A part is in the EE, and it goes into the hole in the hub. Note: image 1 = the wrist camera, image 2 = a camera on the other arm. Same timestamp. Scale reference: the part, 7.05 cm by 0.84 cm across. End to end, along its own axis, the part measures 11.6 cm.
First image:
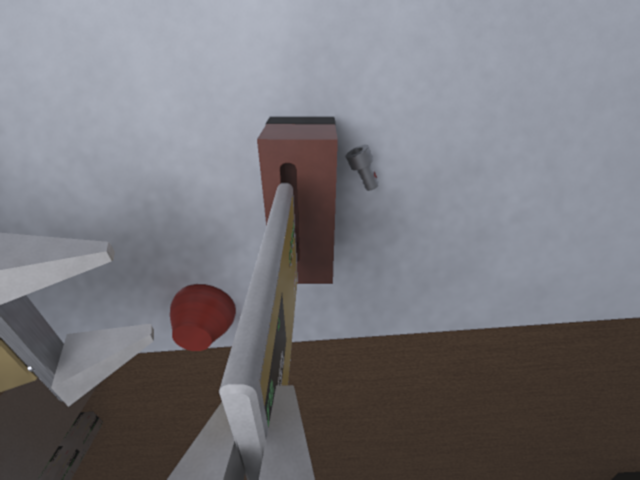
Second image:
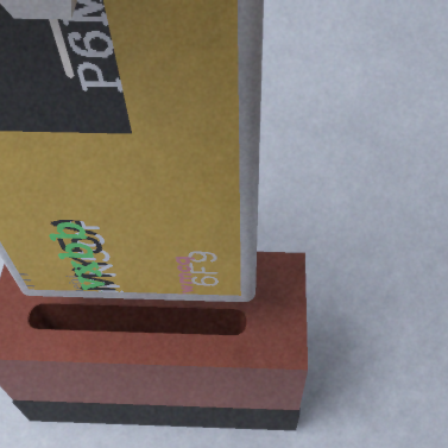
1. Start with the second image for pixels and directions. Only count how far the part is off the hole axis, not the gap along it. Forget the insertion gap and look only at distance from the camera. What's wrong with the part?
Too close to the camera.
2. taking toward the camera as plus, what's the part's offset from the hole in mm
+1.3 mm
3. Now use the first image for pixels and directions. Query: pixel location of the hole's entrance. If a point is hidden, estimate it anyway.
(290, 217)
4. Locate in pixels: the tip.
(288, 237)
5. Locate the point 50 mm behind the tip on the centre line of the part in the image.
(279, 296)
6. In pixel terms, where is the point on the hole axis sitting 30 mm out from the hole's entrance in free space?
(286, 243)
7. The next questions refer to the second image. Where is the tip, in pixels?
(138, 289)
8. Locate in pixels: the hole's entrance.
(137, 318)
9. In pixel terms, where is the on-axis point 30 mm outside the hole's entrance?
(120, 267)
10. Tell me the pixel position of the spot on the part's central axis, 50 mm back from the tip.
(105, 174)
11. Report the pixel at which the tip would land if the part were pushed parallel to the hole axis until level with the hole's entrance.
(147, 318)
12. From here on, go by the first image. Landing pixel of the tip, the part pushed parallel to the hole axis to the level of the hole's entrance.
(291, 222)
